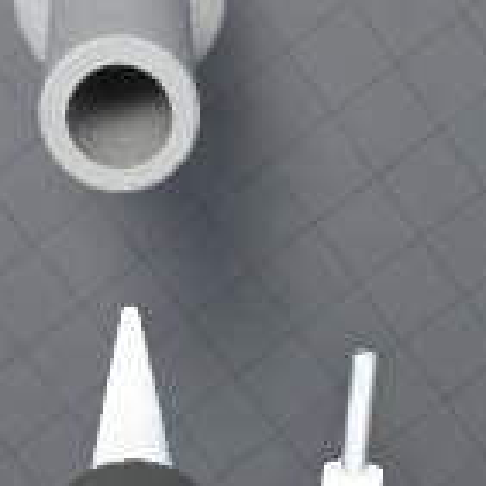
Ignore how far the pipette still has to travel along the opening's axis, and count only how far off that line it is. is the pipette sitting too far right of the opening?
yes

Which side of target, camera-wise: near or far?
Far.

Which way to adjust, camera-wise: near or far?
Near.

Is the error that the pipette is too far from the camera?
Yes
